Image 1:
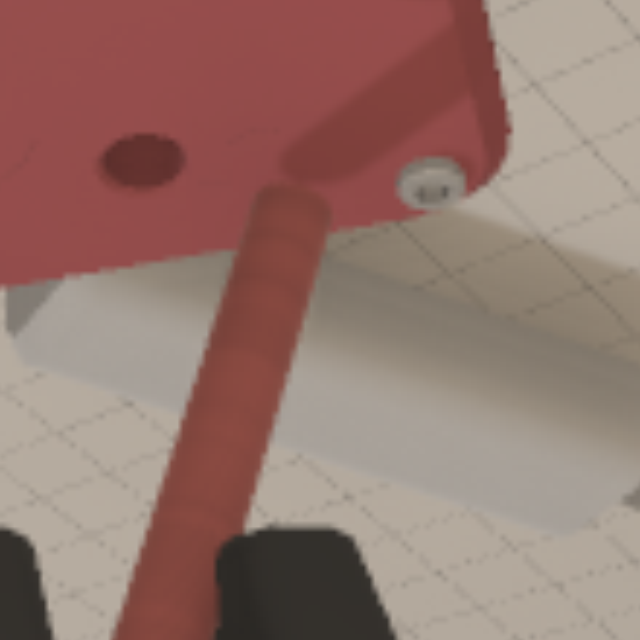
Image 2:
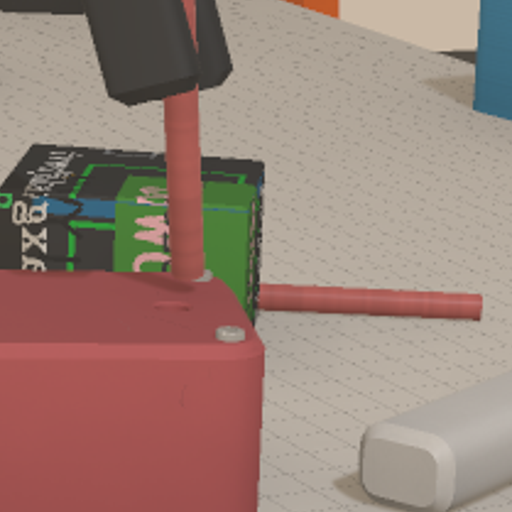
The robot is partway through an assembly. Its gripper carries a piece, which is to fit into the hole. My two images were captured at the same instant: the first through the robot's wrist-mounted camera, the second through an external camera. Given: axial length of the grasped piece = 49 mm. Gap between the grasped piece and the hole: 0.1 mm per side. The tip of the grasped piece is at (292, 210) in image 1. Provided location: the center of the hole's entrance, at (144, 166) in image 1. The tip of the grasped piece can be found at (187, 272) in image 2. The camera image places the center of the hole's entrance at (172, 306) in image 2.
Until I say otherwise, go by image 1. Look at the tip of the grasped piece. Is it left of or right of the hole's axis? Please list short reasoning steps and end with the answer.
Leading end at (292, 210), hole at (144, 166)
Gap along the axis ≈ 3.1 mm
Pushed straight in, it lands at (288, 174)
Its miss has a component of 143.6 px right
Scale that way ≈ 15.5 px/mm
Offset = 143.6 / 15.5 = 9.3 mm
Answer: right

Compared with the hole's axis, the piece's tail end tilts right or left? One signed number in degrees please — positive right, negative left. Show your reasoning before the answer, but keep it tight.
Leading end at (292, 210)
30 mm back along its center line: (177, 589)
If it were straight, that would be at (334, 621)
The difference has a component of 154.8 px left
At about 18.5 px/mm, that's 154.8 / 18.5 = 8.4 mm
Its tail end leans asin(8.4 / 30) = 16° that way, so its leading end points right
Answer: -16
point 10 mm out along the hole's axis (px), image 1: (148, 284)
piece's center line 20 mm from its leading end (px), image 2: (183, 157)
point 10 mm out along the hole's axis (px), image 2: (174, 242)
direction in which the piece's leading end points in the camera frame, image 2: [-0.07, 0.83, 0.55]
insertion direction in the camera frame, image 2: [-0.09, 0.95, 0.30]
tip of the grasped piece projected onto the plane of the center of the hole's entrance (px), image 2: (186, 291)

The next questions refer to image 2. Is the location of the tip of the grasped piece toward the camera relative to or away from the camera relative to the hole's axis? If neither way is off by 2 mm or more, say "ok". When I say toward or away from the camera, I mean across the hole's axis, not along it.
away

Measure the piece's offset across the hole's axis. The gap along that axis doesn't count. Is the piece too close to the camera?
No.
